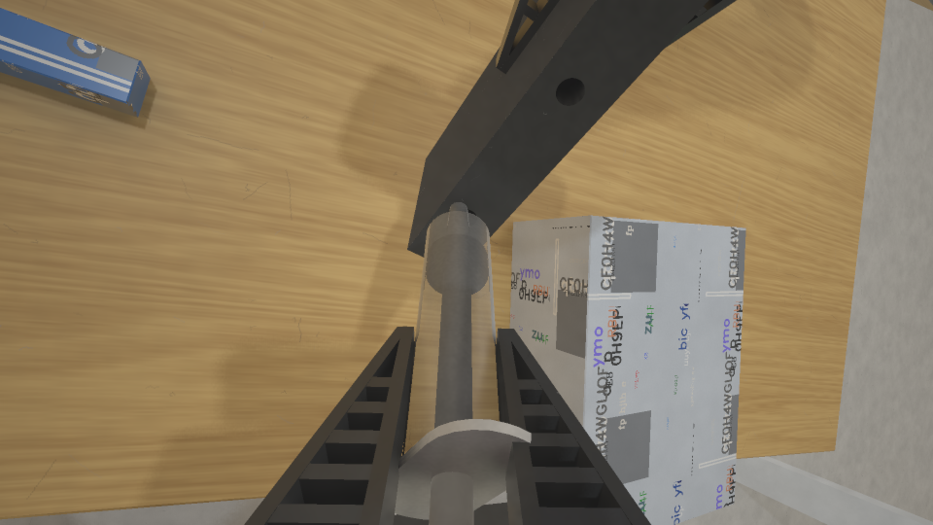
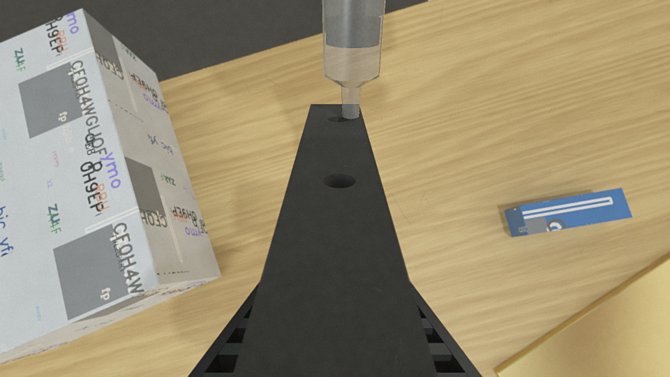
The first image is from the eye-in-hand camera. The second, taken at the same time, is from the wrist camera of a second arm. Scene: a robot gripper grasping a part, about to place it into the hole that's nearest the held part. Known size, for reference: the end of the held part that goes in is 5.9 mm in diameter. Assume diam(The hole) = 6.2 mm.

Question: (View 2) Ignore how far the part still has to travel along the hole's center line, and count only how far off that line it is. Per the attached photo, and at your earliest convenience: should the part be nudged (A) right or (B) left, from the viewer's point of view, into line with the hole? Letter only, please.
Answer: B
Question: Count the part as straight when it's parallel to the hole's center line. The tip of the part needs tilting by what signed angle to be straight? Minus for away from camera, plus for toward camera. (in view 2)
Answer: +5°
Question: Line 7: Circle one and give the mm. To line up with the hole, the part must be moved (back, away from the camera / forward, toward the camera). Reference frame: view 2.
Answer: Back, away from the camera, 3 mm
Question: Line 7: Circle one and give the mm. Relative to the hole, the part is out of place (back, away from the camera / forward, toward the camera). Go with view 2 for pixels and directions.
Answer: Forward, toward the camera, 3 mm
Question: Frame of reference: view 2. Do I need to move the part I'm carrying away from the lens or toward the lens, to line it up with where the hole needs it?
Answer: I need to move it away from the lens.
